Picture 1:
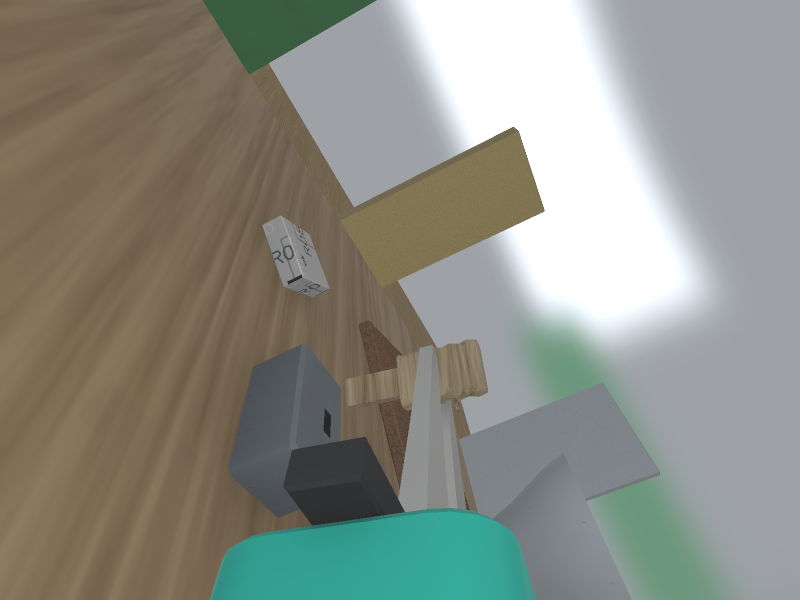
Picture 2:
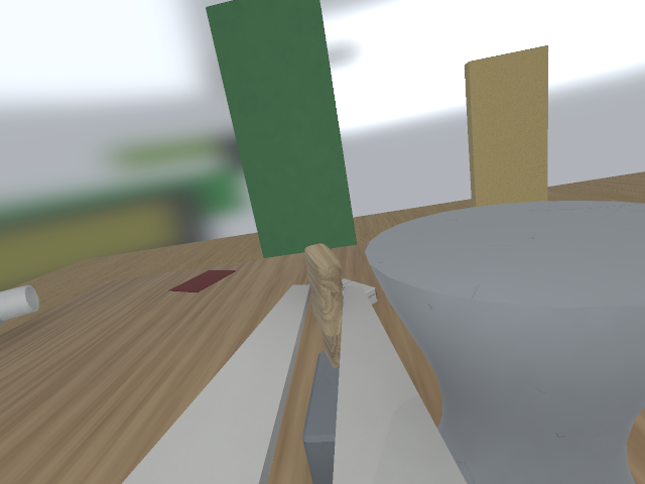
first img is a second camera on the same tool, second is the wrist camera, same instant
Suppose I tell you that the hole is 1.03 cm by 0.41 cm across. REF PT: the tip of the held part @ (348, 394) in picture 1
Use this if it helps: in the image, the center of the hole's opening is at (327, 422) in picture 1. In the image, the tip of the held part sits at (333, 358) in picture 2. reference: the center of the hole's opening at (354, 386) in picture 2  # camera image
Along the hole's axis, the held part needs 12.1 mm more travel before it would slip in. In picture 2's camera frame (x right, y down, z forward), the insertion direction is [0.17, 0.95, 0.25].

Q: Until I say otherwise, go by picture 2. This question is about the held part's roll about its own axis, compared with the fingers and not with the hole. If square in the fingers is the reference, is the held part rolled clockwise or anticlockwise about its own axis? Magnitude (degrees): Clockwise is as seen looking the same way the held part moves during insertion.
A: Anticlockwise, 25°
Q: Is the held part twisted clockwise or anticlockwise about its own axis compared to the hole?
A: Anticlockwise
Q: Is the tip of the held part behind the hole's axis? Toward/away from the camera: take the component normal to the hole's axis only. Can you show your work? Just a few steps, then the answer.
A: Picture 2: tip at (333, 358), hole at (354, 386)
Picture 1: tip at (348, 394), hole at (327, 422)
Let g be the gap along the axis, d the offset away from picture 2's camera, and s the offset to the right in picture 2
s ≈ -6.4 mm
In picture 2 it looks 10.9 mm out along the axis: 0.77 g + 0.64 d + 0.02 s = 10.9
In picture 1 it looks -6.1 mm across the axis (down is positive): -0.78 d + 0.62 s = -6.1
Solving: g = 12.1 mm, d = 2.7 mm
=> Yes
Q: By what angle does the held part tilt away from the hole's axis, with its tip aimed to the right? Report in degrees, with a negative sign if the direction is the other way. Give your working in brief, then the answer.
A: Tip at (333, 358)
30 mm back along its center line: (325, 294)
If it were straight, that would be at (319, 288)
The difference has a component of 5.2 px to the right
At about 2.8 px/mm, that's 5.2 / 2.8 = 1.9 mm
Its back end leans asin(1.9 / 30) = 4° that way, so its tip points to the left
=> -4
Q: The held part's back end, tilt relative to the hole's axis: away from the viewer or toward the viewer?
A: Toward
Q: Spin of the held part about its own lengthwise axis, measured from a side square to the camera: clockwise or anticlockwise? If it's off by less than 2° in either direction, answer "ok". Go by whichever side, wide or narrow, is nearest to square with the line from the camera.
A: Anticlockwise
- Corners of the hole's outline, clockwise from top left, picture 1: (324, 408), (330, 415), (330, 437), (323, 430)
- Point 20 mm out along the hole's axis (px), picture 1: (378, 401)
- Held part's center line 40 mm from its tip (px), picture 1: (463, 369)
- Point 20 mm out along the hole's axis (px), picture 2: (347, 341)
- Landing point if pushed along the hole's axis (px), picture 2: (338, 385)
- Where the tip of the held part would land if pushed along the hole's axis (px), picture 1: (317, 407)
